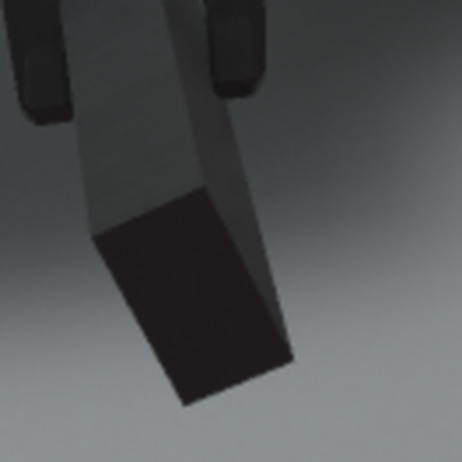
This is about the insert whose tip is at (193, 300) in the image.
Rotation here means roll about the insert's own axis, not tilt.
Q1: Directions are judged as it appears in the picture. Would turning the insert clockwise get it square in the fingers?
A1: yes
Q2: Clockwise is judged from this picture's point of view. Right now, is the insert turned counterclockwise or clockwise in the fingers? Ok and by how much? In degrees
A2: counterclockwise, 19°
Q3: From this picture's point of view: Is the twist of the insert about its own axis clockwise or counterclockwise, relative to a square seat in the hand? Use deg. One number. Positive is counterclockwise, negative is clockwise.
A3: 19
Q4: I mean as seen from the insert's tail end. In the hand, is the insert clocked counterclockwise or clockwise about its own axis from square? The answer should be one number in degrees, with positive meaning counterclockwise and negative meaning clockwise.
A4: -19
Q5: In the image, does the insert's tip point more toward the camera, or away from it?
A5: toward
